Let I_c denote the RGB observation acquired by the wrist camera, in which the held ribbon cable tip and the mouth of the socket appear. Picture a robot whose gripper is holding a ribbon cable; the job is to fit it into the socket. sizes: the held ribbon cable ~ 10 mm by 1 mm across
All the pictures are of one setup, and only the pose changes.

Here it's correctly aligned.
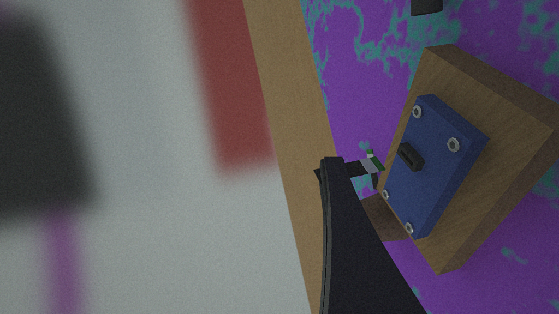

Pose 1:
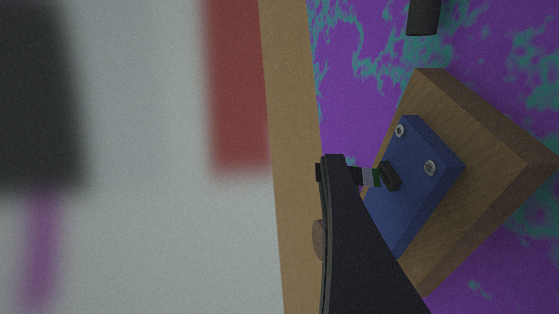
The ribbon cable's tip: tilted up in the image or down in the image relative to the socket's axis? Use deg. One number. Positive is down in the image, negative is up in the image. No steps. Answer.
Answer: 9

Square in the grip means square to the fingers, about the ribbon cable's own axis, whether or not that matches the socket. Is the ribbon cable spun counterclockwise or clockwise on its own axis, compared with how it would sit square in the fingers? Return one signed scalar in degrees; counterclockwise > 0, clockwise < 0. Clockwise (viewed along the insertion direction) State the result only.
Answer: -25

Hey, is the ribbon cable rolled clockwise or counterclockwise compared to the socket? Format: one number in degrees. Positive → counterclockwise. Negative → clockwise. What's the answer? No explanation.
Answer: -26

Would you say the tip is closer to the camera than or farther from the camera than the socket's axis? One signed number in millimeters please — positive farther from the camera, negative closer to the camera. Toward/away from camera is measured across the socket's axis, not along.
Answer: 1.2
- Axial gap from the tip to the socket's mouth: 2.3 mm

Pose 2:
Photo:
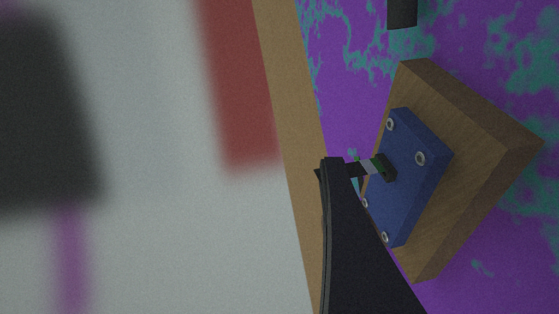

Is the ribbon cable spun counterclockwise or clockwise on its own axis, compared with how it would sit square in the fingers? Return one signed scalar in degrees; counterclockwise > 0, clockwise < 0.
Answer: 0

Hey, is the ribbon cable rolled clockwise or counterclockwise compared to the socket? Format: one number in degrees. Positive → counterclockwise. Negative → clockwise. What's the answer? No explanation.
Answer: 0

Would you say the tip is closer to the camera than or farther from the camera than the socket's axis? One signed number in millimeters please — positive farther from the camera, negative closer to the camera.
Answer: -5.3
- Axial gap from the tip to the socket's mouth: 2.6 mm

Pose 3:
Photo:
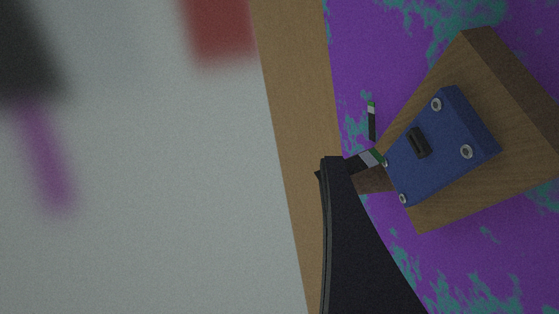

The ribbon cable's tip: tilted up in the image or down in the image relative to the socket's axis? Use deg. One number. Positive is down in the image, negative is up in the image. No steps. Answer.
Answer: -7

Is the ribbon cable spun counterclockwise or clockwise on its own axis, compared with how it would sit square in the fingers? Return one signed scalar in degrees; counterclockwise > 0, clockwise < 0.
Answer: -1

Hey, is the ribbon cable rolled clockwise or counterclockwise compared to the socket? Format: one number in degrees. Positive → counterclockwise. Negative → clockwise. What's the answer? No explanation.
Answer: 19

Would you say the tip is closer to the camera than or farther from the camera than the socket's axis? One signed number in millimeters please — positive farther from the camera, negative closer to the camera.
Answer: -1.8
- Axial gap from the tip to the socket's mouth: 22.2 mm
